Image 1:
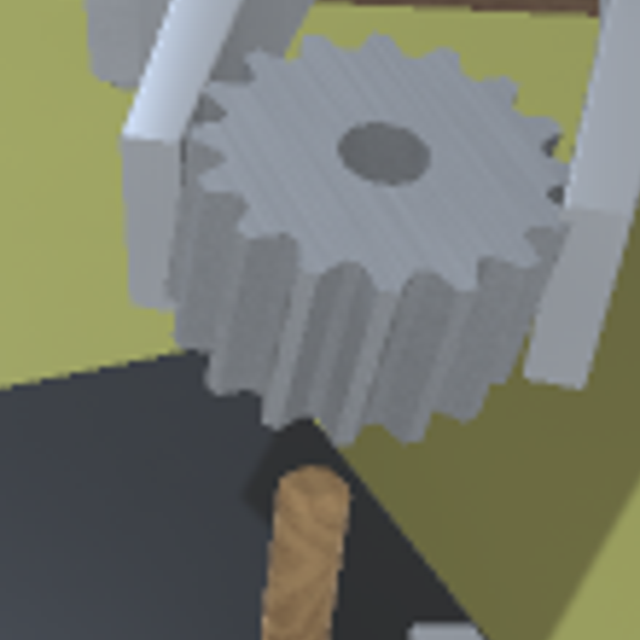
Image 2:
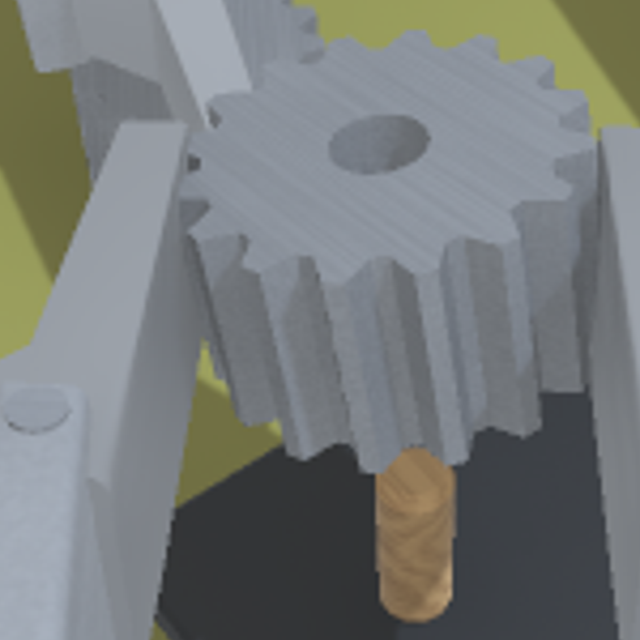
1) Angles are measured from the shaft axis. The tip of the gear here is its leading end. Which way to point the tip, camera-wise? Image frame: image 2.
Away from the camera.
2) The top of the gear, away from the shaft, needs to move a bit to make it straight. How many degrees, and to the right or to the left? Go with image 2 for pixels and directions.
7° to the right
